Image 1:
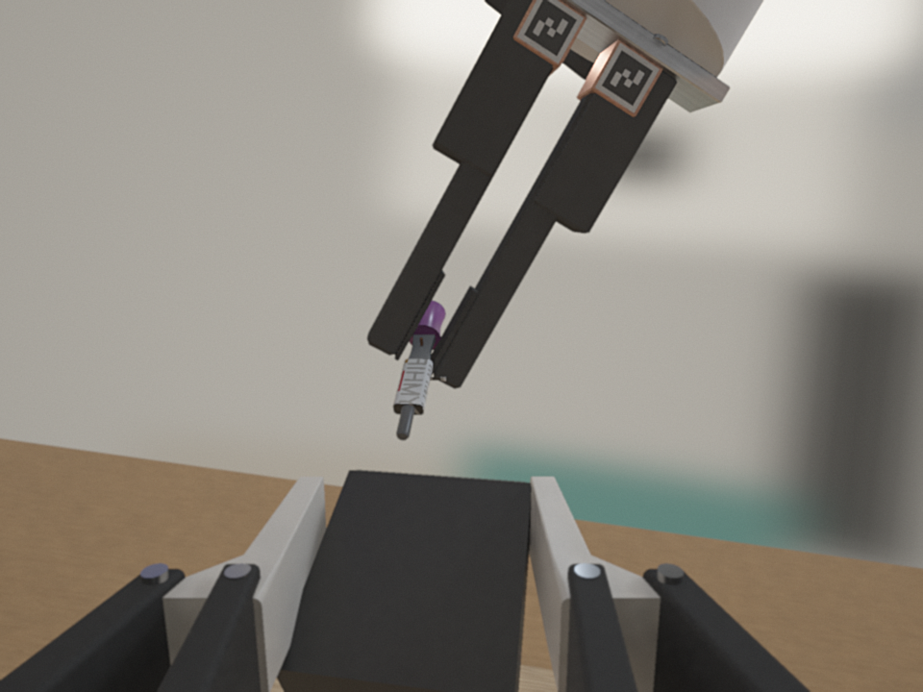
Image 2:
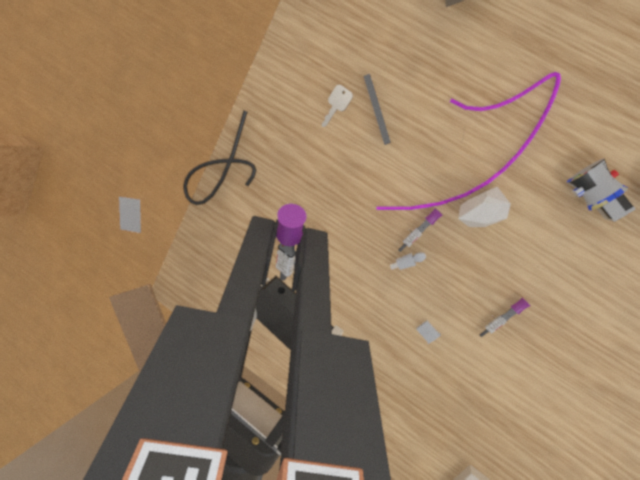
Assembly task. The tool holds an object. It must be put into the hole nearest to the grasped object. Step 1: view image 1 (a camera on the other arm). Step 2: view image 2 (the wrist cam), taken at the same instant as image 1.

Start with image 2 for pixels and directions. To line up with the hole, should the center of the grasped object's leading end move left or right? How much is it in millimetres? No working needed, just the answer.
right, 1 mm

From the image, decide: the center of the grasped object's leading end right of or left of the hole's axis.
left

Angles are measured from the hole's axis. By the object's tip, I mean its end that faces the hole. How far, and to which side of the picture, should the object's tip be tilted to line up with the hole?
4° to the left

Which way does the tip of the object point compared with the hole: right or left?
Right

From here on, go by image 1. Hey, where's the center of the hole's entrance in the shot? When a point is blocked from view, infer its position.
(391, 486)

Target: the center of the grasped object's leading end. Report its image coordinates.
(402, 436)

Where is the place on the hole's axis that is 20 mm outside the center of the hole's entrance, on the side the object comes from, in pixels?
(407, 434)

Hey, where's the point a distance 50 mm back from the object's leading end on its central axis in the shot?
(425, 333)

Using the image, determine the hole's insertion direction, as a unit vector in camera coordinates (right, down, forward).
[-0.15, 0.60, -0.78]

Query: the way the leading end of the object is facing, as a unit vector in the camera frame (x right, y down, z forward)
[-0.09, 0.63, -0.77]

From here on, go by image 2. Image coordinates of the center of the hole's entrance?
(281, 290)

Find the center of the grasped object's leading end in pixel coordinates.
(283, 277)

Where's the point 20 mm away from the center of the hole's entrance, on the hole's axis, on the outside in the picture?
(285, 277)

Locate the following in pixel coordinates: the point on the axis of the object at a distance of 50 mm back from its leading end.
(289, 231)

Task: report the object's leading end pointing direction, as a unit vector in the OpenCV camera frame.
[-0.15, 0.50, 0.85]

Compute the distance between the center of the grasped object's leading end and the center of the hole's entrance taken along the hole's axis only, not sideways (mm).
18 mm

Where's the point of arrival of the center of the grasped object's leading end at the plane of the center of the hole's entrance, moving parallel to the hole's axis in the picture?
(279, 289)

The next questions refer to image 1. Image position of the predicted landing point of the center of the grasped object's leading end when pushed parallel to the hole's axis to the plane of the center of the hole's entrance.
(387, 484)

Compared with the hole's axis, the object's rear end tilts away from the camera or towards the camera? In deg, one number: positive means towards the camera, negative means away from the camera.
1
